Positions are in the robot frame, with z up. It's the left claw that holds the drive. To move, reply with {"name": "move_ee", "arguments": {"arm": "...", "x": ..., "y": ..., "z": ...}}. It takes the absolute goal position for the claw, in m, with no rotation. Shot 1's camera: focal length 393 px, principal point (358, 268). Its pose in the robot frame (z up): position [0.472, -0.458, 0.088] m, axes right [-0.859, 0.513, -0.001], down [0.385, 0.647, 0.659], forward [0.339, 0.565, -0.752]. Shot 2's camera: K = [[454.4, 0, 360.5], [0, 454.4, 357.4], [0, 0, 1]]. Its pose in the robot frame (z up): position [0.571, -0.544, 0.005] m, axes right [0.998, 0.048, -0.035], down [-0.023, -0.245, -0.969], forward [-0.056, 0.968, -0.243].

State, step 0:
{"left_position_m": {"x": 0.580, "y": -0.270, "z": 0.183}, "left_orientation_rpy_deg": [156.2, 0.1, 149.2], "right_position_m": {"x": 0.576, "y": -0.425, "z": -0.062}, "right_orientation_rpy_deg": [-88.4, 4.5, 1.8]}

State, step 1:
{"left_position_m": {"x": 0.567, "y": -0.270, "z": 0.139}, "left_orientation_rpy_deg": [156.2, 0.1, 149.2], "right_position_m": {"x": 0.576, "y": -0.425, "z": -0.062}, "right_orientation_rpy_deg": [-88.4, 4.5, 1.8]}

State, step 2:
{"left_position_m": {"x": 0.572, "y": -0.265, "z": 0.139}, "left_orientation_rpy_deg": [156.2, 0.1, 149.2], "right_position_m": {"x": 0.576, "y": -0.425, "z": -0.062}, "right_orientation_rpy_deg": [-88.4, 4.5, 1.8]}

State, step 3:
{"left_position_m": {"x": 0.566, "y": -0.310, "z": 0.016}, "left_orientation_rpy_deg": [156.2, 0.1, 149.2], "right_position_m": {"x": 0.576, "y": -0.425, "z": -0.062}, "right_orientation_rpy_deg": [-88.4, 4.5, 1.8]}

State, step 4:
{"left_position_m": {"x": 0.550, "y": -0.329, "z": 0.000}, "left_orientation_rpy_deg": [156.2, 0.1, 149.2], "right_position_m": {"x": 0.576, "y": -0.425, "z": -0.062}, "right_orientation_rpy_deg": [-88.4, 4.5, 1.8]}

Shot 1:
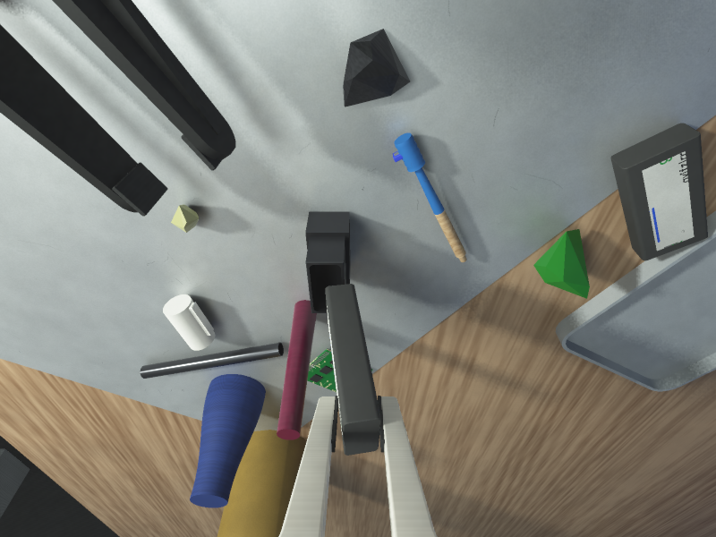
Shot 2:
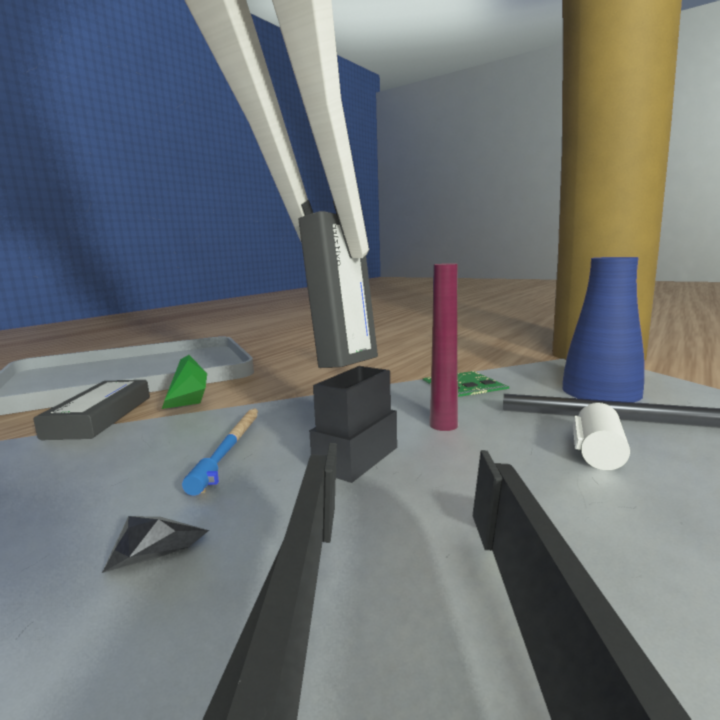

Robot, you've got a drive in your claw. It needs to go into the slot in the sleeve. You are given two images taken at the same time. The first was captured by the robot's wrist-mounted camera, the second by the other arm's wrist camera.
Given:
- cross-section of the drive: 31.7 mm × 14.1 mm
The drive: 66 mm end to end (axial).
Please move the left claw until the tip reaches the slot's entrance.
{"name": "move_ee", "arguments": {"arm": "left", "x": 0.552, "y": -0.339, "z": -0.004}}
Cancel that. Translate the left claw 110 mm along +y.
{"name": "move_ee", "arguments": {"arm": "left", "x": 0.550, "y": -0.219, "z": 0.000}}
